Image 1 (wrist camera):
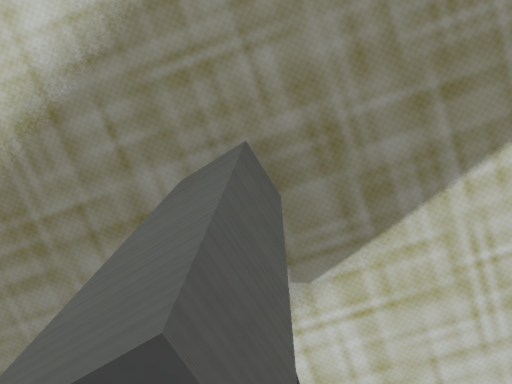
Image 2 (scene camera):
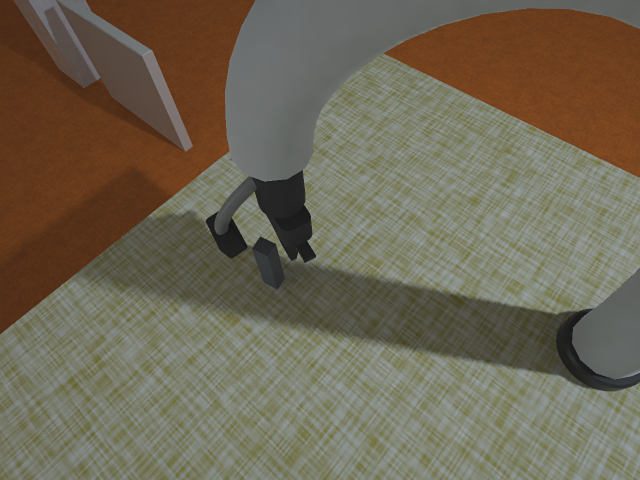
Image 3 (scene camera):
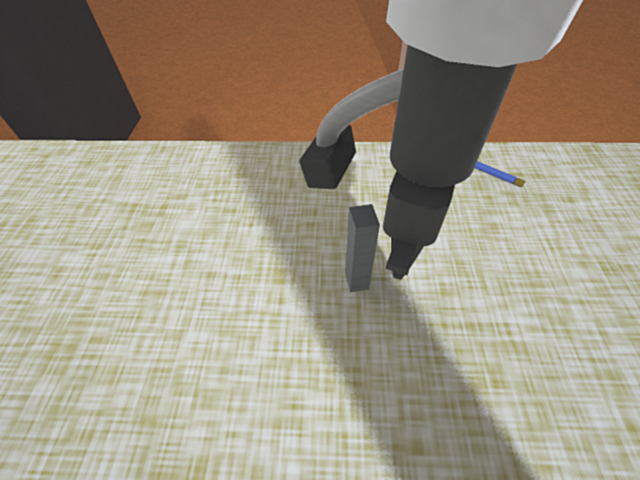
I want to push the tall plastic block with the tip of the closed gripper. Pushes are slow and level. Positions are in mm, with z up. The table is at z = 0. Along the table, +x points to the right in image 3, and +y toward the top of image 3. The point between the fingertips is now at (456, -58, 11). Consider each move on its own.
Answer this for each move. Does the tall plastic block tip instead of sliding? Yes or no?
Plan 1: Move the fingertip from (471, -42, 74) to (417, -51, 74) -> Yes
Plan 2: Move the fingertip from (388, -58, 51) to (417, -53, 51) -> Yes
